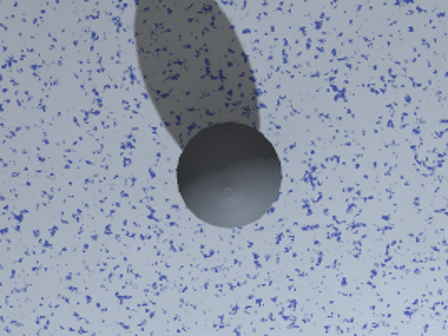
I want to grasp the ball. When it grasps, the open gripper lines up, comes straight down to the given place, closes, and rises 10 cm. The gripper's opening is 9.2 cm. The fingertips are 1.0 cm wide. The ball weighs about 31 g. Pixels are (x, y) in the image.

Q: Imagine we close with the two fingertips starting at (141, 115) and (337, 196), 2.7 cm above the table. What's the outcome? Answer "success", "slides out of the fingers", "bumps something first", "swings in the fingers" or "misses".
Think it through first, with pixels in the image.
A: Way in: clear.
The fingers overlap it by 1.9 cm from their tips.
Width at the pads: 4.3 cm
Once gripped, the pads press on it about 15° from head-on.
Weight: about 31 g
Center of mass: (229, 174), 1.0 cm horizontally from the middle of where it's gripped
The pads can hold that.
Answer: success
